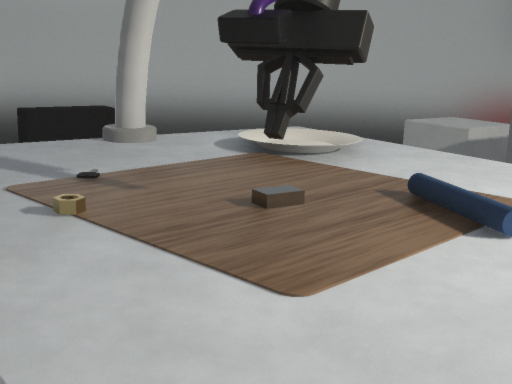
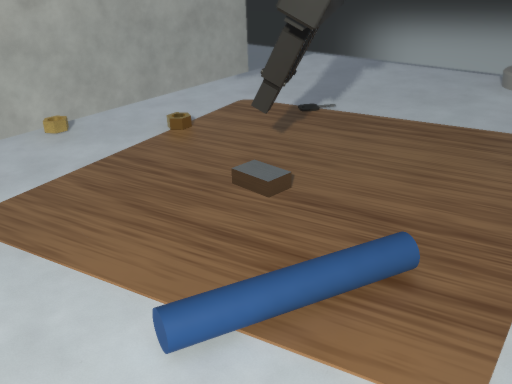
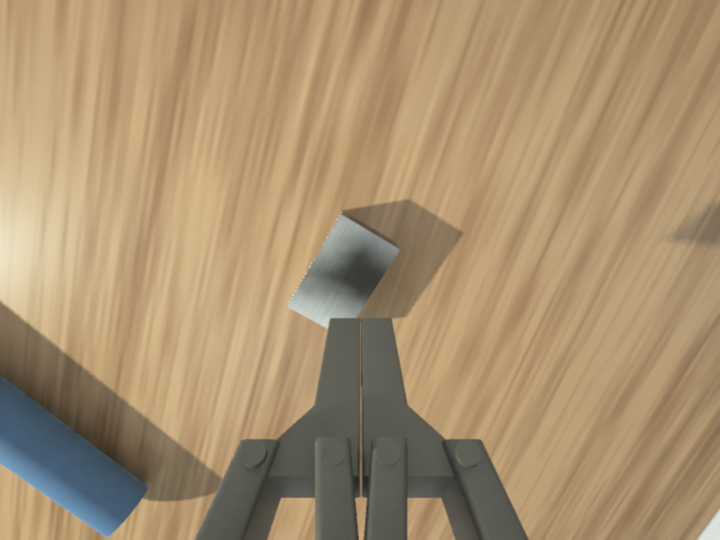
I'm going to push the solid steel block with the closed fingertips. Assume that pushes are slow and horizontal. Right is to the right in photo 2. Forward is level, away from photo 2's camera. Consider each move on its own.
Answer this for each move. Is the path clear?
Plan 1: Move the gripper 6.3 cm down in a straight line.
No.
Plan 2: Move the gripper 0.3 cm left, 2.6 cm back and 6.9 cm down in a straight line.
No.
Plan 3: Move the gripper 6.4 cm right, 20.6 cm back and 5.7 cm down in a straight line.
No.
